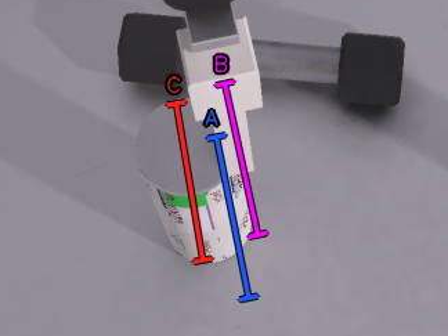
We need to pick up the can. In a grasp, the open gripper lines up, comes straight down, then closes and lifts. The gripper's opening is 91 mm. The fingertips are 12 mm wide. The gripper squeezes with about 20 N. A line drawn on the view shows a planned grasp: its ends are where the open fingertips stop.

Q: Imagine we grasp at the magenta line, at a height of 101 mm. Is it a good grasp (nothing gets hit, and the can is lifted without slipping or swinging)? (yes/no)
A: no
